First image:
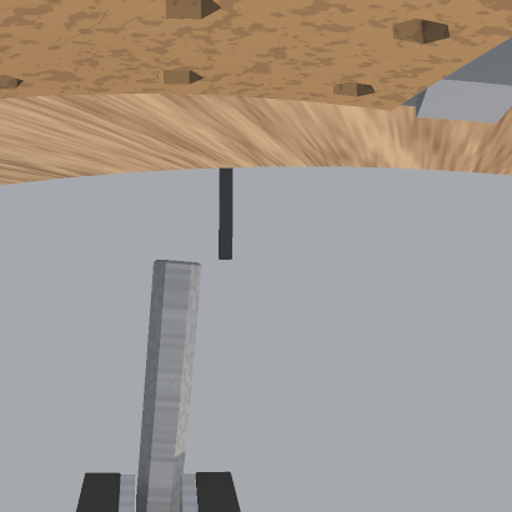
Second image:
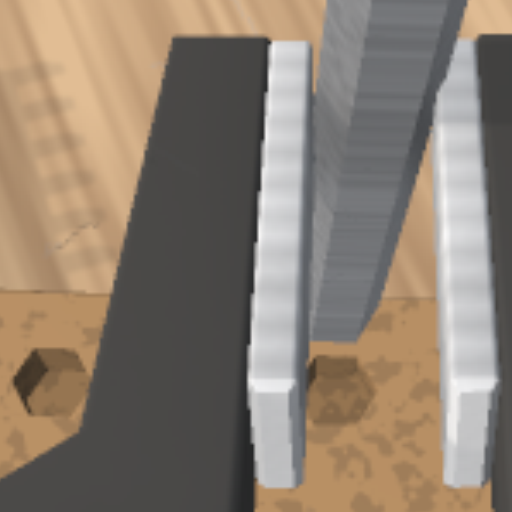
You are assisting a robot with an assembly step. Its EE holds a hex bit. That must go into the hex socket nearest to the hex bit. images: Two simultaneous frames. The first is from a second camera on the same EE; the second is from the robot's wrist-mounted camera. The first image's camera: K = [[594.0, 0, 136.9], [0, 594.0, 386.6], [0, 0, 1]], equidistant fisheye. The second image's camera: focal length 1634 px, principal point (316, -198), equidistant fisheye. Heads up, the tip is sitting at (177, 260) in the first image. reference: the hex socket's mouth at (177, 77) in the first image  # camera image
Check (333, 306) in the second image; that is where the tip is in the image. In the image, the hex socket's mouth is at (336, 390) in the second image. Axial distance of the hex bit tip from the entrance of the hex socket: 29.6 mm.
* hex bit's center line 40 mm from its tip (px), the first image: (158, 504)
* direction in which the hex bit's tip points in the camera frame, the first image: [0.07, -0.98, -0.20]
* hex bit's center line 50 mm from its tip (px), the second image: (388, 42)
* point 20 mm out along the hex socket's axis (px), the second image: (336, 335)
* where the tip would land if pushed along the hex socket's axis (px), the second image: (333, 392)
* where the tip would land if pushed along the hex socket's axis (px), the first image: (179, 77)
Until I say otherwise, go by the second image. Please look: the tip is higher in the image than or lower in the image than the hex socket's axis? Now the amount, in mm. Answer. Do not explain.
lower, 0.2 mm
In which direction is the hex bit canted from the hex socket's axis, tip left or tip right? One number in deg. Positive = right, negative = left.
-3
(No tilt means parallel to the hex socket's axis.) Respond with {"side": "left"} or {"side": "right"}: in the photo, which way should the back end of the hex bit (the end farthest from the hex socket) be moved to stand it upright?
{"side": "left"}
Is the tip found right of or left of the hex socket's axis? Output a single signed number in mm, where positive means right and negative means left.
-0.3
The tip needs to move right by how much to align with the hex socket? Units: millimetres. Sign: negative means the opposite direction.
+0.3
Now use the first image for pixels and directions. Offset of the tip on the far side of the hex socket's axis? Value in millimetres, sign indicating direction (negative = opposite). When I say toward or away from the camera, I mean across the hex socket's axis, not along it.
-0.2
